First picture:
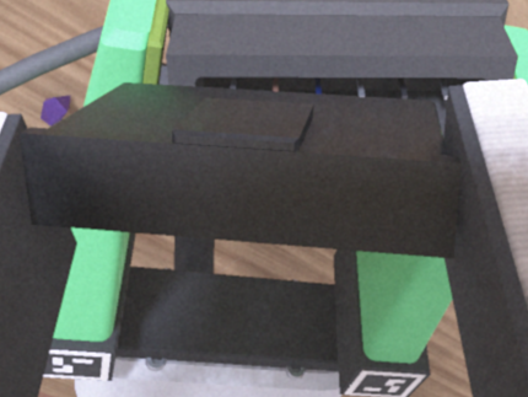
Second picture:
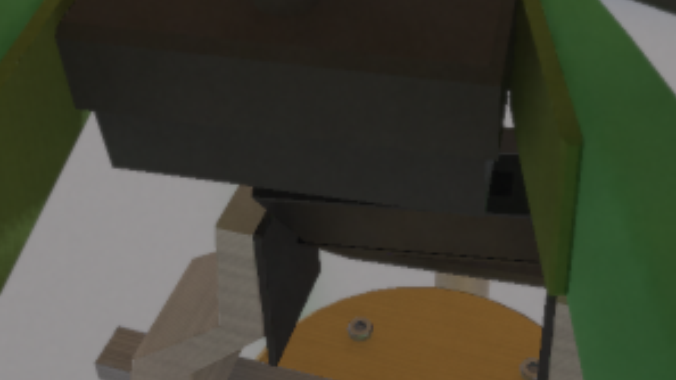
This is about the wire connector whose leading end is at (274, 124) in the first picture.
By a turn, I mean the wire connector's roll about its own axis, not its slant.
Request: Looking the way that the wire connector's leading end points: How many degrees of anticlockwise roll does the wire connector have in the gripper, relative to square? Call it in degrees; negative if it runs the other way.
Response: -6
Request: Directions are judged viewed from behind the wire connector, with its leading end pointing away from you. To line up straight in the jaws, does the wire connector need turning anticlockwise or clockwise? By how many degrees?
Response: 6° anticlockwise
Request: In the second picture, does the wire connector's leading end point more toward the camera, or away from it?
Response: Toward
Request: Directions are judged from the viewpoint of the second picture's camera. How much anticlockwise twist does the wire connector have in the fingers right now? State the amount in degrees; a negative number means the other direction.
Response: 6
